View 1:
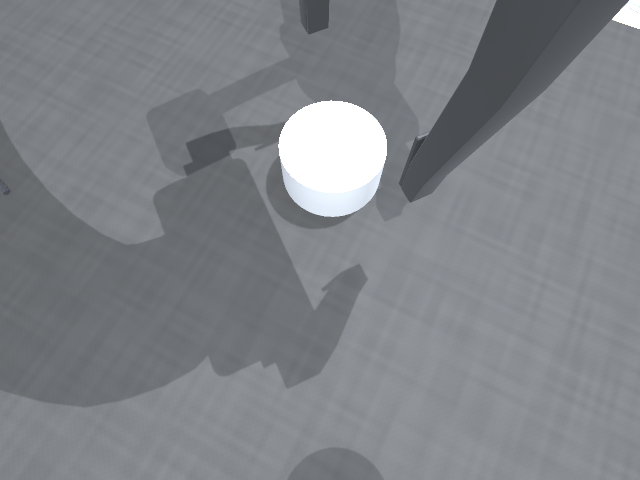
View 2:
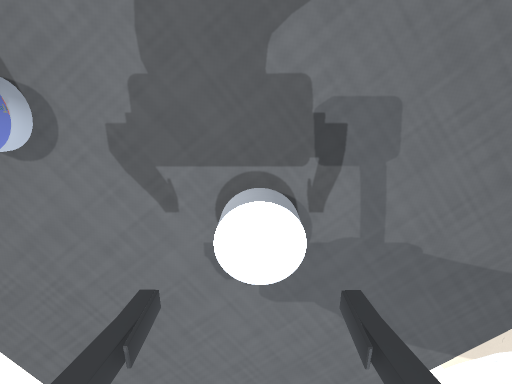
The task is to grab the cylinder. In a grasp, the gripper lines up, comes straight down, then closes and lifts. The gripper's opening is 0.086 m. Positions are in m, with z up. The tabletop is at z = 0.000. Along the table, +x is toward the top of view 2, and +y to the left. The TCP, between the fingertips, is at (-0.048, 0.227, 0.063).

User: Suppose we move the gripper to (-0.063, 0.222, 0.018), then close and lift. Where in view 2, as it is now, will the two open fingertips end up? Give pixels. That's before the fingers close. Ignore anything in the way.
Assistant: (193, 271) and (324, 271)

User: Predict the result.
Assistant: It slips out as the fingers close.

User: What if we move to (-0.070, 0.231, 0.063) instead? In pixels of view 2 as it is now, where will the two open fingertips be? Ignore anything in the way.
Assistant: (156, 335) and (327, 335)

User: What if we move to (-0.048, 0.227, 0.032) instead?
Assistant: (178, 263) and (324, 264)
